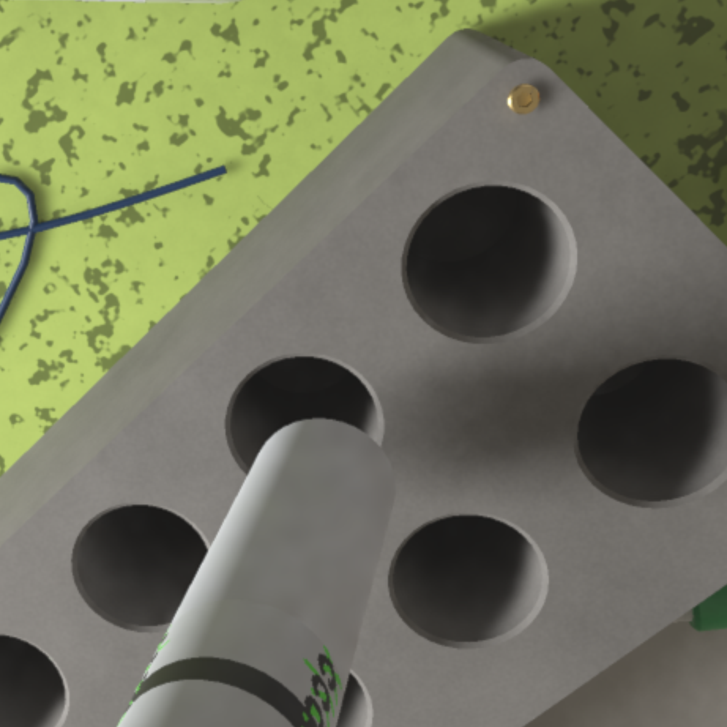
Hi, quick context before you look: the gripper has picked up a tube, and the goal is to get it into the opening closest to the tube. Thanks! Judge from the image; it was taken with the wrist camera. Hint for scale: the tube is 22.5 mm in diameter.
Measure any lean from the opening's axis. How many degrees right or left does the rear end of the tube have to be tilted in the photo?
10° right.

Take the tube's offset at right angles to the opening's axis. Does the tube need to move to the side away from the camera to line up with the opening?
No

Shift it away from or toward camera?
Toward

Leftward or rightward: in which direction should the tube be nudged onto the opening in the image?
Leftward

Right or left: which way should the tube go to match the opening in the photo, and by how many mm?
Left, 3 mm
